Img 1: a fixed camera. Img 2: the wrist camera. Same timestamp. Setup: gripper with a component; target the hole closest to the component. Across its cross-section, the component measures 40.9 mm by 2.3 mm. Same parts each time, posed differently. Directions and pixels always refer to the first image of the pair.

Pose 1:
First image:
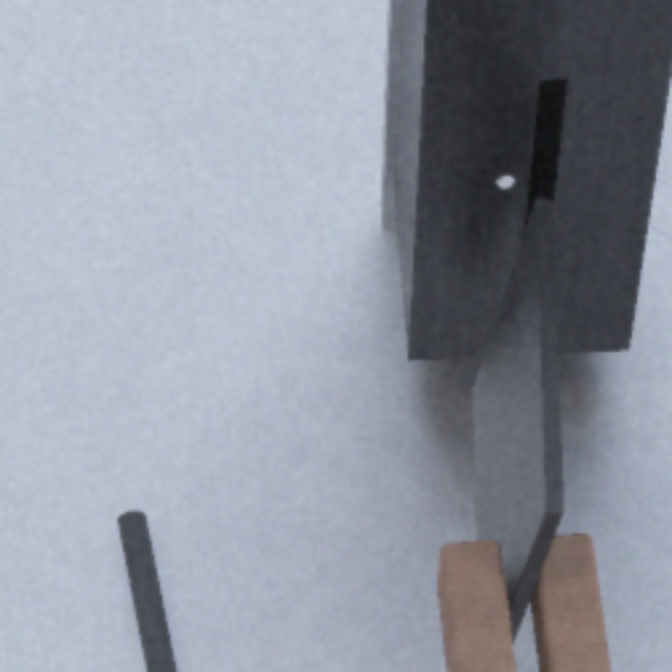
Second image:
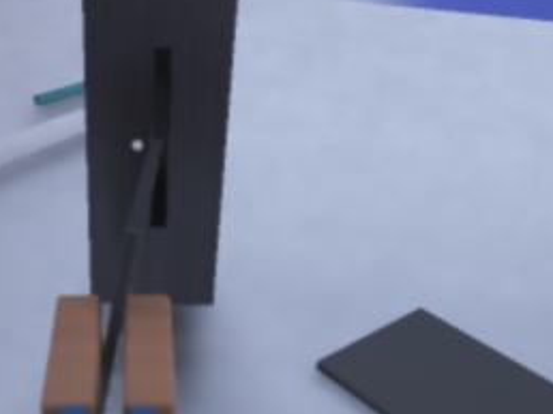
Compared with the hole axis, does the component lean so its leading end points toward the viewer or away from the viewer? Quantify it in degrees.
Away, 6 degrees
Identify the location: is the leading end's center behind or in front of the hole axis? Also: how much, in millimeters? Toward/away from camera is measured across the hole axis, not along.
Behind, 15.7 mm
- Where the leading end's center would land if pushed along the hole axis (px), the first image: (507, 250)

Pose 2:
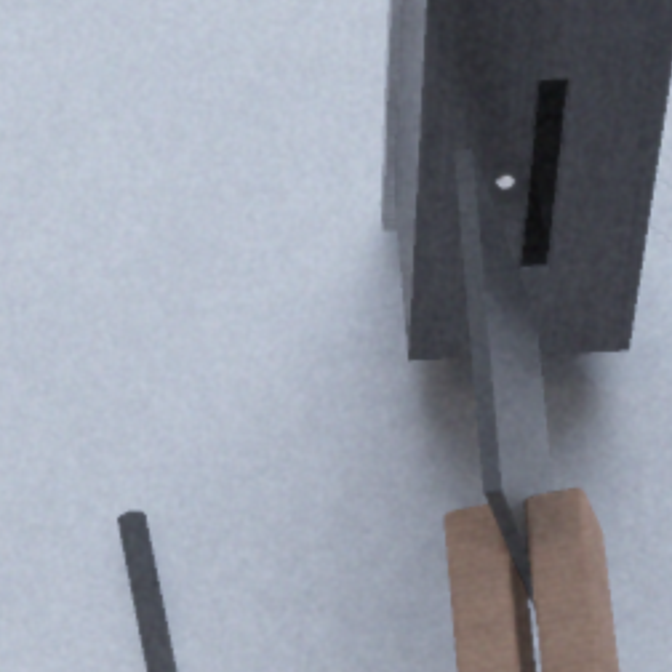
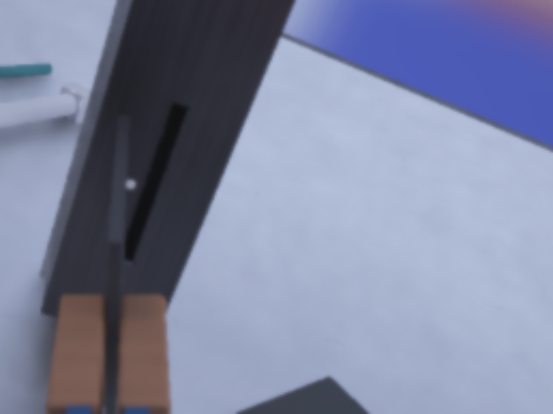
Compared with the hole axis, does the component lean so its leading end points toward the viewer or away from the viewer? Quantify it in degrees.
0 degrees
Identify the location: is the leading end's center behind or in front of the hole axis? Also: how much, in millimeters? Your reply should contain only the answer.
Behind, 0.4 mm
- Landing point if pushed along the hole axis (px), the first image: (491, 186)

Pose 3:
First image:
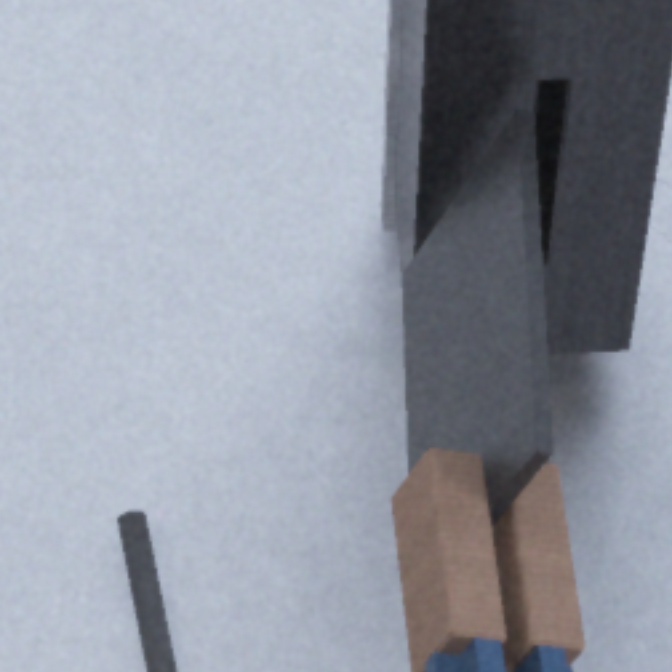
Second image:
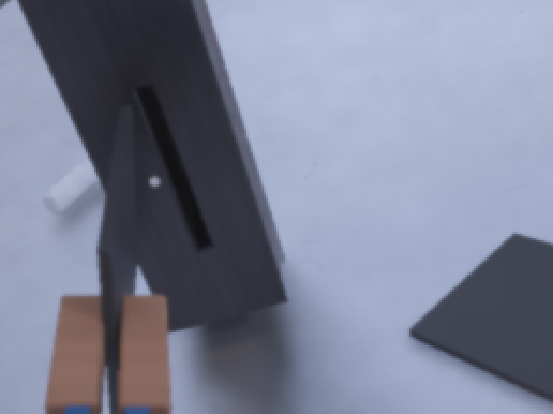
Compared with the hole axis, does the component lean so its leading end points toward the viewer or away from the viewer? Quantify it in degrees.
Toward, 1 degree
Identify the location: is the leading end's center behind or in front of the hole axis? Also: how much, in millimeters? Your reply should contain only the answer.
In front, 1.9 mm
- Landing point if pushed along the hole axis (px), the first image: (463, 179)

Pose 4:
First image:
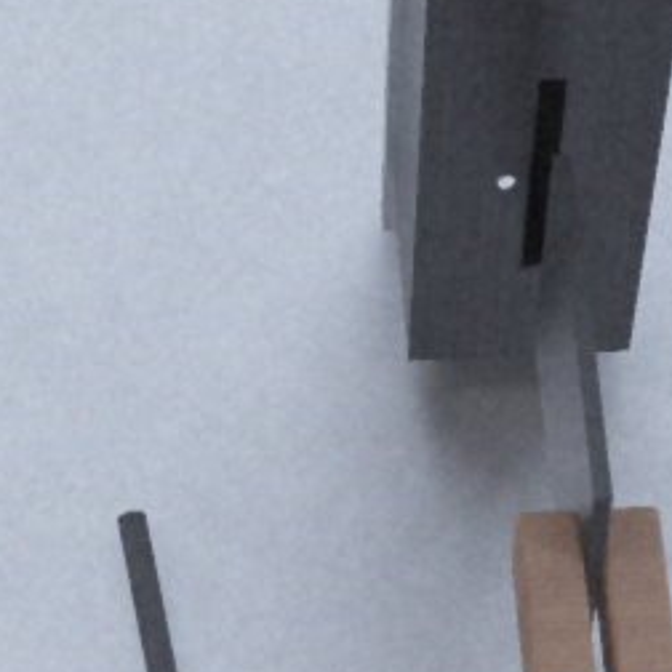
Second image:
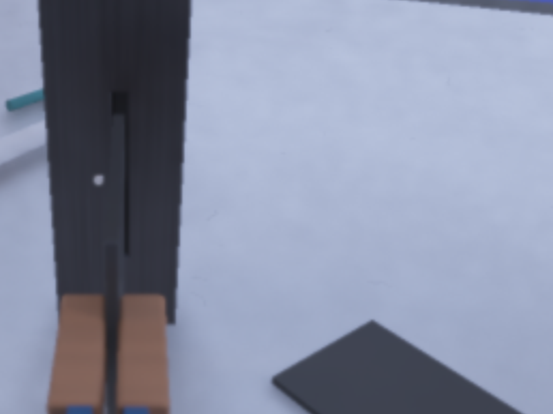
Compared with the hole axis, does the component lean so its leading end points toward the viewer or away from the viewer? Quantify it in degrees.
0 degrees
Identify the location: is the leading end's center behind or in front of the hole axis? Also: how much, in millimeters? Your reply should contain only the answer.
0.0 mm
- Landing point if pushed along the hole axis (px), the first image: (544, 179)

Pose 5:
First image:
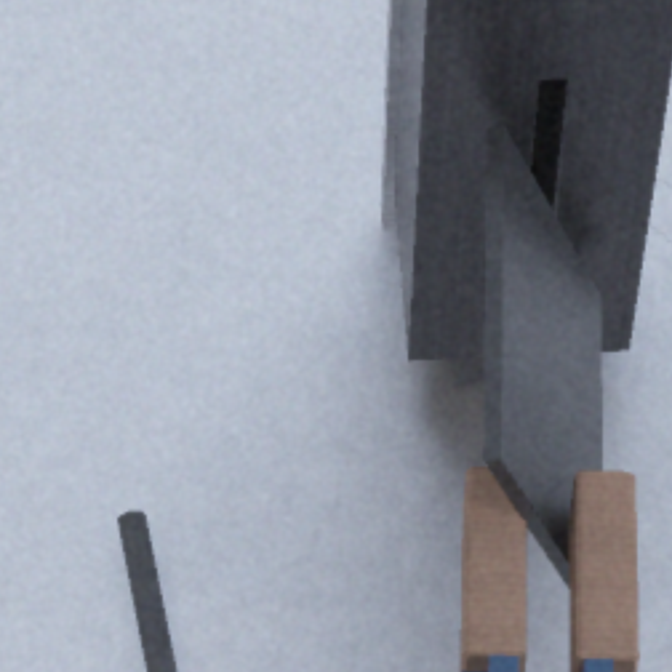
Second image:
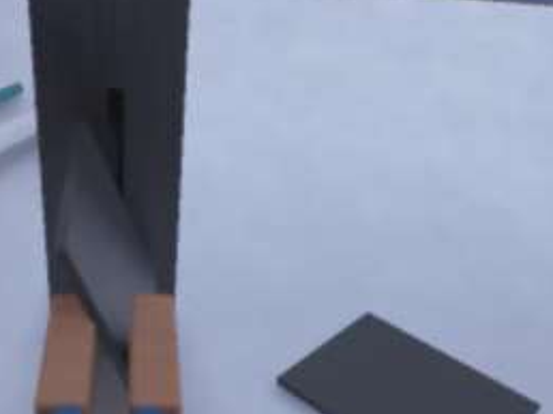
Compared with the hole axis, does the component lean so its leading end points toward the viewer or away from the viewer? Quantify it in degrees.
Away, 1 degree
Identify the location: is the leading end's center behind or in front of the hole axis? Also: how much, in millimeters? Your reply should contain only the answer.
Behind, 3.5 mm
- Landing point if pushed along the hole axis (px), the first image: (543, 194)

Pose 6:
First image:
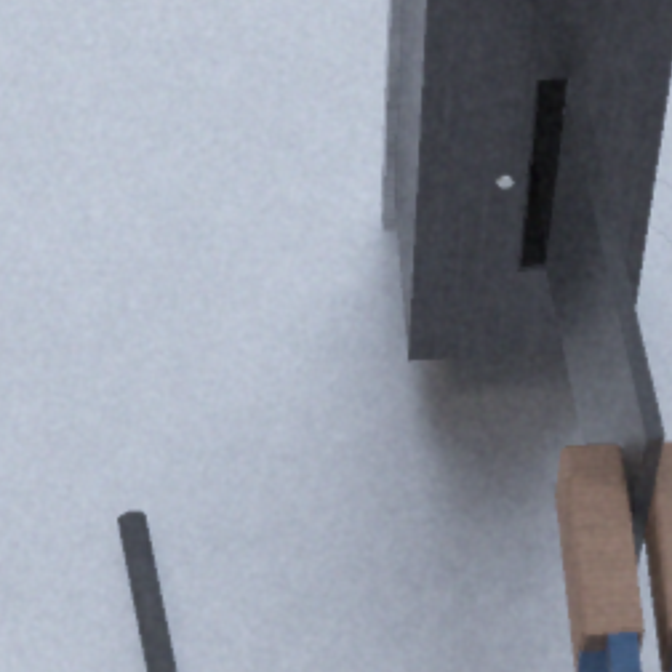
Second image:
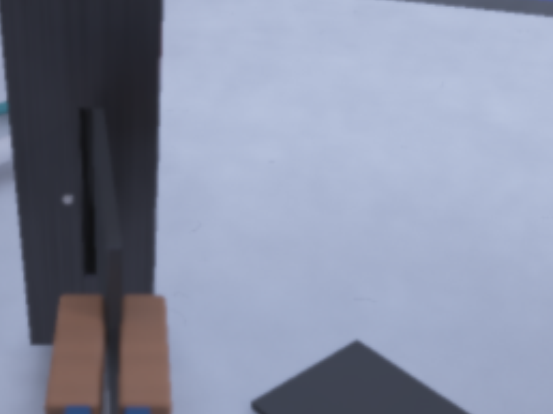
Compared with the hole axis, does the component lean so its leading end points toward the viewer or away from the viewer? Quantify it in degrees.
Toward, 3 degrees
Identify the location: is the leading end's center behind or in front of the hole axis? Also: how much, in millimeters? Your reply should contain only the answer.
In front, 2.1 mm
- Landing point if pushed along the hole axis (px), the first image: (562, 167)
